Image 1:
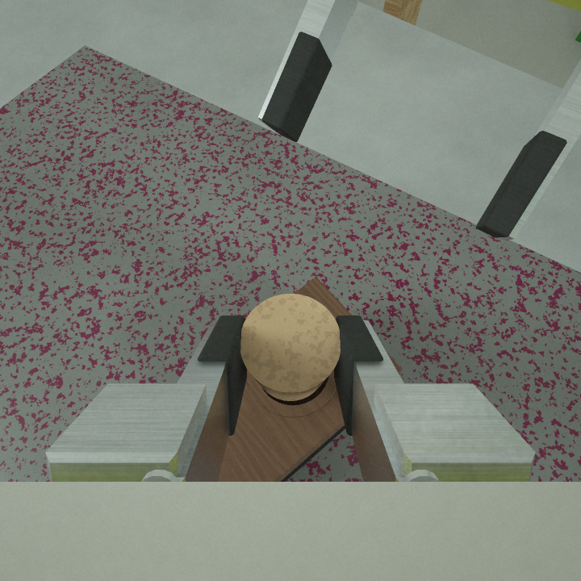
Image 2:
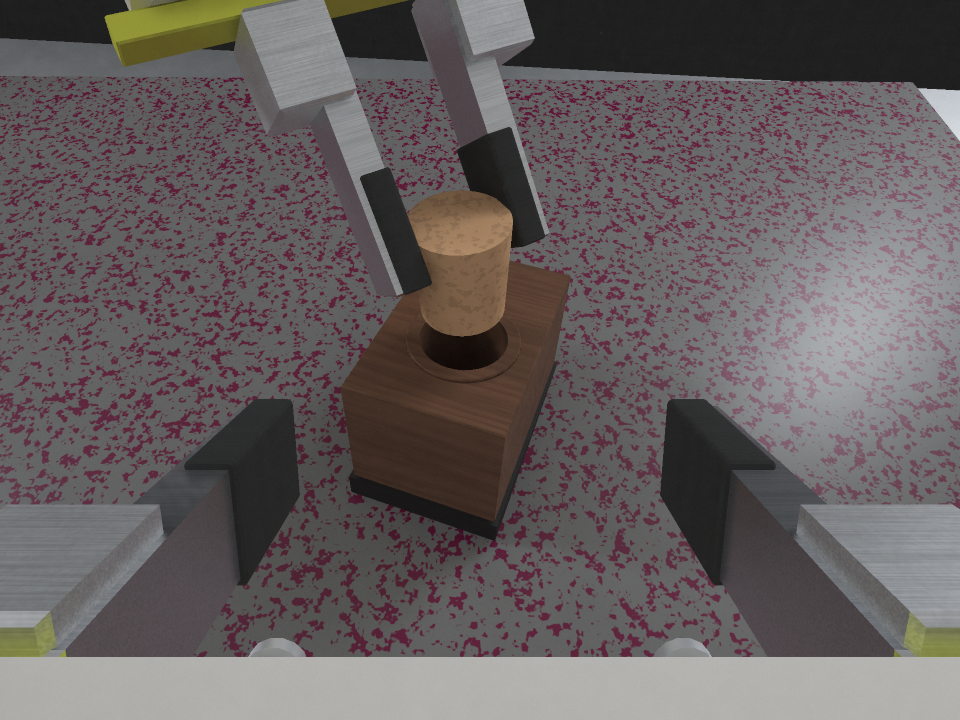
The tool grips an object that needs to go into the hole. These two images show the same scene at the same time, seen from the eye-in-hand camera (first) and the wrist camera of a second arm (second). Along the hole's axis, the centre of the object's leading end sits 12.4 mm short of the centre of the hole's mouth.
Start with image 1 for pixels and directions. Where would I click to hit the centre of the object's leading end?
[290, 364]

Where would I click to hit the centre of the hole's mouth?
[293, 367]

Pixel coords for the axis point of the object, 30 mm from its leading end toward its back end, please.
[290, 342]

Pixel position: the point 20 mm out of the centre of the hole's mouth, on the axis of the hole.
[288, 355]

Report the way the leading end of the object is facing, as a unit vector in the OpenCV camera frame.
[0.00, 0.38, 0.93]

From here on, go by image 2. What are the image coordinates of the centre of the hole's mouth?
[463, 337]

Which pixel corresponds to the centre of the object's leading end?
[462, 306]

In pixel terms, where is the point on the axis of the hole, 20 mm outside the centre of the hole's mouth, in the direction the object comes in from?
[466, 289]

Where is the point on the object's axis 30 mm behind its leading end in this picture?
[459, 226]

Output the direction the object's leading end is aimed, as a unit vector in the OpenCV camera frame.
[0.01, 0.66, 0.75]

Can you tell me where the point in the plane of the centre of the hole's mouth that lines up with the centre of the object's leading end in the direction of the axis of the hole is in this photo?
[461, 335]

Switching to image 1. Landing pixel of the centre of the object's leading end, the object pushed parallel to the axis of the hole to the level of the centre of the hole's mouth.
[292, 370]

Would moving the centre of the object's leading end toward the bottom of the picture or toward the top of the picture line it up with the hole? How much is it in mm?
up, 1.4 mm

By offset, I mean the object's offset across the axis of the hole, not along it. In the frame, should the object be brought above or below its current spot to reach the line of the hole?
Above

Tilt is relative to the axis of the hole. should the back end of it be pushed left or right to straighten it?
left

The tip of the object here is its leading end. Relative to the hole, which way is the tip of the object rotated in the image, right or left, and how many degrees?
Left, 4 degrees

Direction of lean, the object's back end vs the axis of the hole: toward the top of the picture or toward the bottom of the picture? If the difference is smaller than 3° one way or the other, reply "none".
none

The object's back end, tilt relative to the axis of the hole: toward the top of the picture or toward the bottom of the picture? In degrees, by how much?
0°

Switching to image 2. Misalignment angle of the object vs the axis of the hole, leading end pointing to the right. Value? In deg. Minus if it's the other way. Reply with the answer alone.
4
